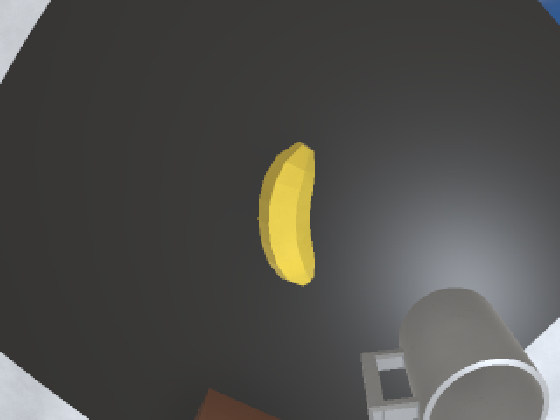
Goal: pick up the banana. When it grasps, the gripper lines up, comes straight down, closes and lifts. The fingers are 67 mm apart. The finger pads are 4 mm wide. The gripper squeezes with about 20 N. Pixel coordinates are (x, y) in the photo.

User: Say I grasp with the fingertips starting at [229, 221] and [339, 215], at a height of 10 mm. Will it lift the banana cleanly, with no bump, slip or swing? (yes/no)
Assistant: yes
